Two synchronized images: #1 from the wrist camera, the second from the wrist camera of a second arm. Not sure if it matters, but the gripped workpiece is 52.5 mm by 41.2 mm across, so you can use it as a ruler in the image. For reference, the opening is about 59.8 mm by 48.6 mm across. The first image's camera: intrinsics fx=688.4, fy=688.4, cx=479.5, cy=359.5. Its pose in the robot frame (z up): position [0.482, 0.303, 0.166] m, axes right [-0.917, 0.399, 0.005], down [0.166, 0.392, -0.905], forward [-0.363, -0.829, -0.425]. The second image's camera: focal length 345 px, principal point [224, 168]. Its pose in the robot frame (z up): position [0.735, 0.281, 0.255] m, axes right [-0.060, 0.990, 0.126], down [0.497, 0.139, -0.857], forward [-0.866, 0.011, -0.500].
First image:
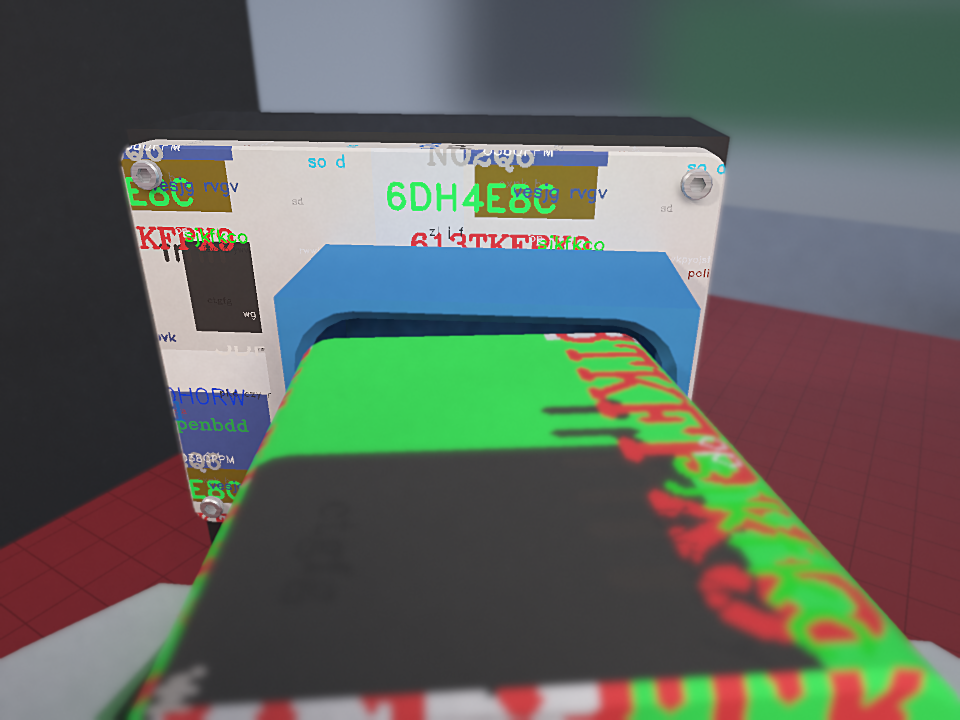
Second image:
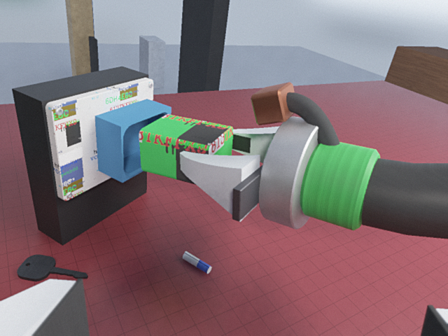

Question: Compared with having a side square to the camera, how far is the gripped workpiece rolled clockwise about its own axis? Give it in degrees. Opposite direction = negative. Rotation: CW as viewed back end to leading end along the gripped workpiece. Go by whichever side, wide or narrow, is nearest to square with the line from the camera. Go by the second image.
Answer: -28
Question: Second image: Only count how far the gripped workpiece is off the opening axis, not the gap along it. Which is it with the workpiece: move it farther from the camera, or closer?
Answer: Move it farther from the camera, 3.6 mm.
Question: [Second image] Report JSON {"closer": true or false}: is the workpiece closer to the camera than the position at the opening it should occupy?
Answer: {"closer": true}
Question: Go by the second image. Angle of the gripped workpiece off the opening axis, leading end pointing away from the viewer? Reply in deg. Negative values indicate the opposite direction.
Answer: -4
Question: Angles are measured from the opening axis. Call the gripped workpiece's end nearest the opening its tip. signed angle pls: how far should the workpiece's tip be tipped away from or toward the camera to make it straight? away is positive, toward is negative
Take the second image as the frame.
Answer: +4°
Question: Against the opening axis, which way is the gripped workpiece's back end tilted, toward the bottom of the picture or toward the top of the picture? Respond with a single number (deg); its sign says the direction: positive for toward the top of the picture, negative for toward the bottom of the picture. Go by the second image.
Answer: 9
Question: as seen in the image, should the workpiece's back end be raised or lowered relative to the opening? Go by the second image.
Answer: it should be lowered.
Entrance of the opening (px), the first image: [482, 454]
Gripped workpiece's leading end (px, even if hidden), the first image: [475, 457]
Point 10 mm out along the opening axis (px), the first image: [478, 487]
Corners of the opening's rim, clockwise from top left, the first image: [300, 321], [671, 332], [639, 569], [327, 554]
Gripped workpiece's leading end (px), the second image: [155, 141]
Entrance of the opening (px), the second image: [147, 143]
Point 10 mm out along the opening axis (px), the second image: [155, 147]
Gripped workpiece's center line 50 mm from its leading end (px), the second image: [203, 152]
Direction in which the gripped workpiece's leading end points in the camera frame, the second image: [-0.92, -0.22, 0.32]
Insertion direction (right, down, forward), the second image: [-0.85, -0.35, 0.39]
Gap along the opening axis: 10.1 mm
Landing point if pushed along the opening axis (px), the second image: [147, 138]
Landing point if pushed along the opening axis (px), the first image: [479, 425]
